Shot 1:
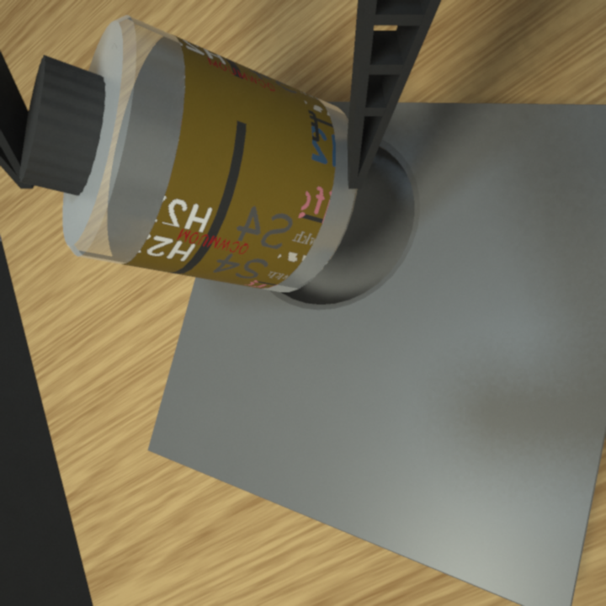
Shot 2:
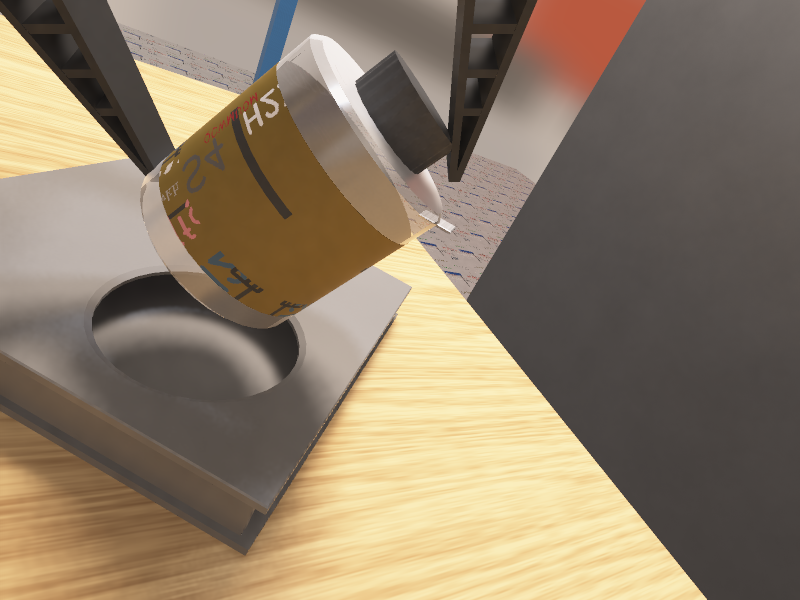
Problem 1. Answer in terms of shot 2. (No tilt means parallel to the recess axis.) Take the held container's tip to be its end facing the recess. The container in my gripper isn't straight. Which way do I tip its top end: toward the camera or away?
Away from the camera.
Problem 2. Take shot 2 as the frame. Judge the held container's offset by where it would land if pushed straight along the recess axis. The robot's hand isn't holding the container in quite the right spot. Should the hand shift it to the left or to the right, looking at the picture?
It should shift it to the right.
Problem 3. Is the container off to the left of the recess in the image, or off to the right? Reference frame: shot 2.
It's off to the left.
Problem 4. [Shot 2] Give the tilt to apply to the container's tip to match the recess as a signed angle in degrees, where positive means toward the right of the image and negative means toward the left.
+29.7°
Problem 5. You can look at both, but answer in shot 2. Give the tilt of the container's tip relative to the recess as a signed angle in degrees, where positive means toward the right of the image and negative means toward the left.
-29.7°
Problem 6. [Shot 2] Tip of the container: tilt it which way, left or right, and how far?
29.7° to the right
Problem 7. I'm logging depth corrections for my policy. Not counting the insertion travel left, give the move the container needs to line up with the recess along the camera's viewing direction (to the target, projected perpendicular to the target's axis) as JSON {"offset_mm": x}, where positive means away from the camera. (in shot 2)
{"offset_mm": -4.4}
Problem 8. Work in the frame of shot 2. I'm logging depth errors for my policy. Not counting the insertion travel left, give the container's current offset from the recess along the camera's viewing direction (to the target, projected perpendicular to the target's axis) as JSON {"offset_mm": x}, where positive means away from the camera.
{"offset_mm": 4.4}
